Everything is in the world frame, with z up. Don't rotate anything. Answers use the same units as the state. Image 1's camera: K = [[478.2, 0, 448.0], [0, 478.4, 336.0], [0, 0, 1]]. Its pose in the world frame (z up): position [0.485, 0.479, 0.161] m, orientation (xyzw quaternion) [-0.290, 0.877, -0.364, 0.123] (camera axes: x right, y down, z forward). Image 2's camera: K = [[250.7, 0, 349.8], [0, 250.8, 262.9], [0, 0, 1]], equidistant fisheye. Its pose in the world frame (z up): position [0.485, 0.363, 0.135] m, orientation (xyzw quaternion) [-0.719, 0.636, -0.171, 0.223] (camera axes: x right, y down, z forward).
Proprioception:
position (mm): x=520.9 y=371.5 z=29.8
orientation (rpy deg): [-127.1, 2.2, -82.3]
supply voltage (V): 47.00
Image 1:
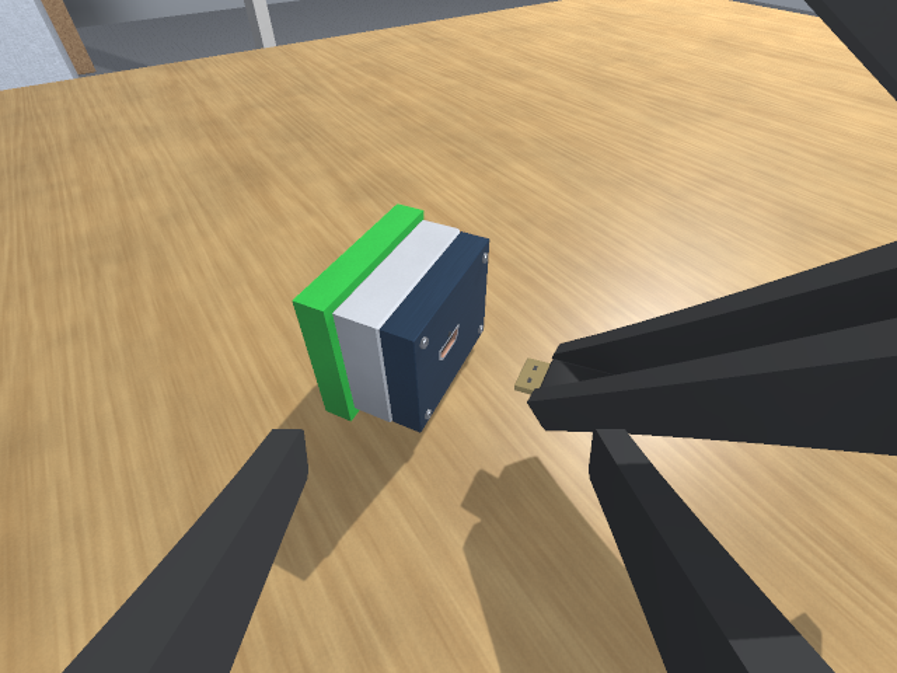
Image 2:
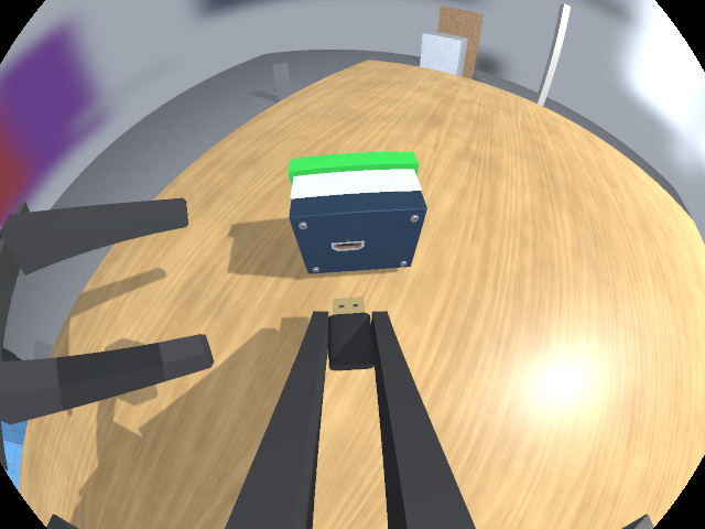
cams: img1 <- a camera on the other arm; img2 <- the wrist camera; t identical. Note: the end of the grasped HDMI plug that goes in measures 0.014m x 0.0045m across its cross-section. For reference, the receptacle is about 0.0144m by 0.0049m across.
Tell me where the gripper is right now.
x=520.9 y=371.5 z=29.8
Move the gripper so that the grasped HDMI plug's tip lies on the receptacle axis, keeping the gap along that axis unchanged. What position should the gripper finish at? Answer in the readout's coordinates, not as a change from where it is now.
x=521.2 y=370.0 z=31.7
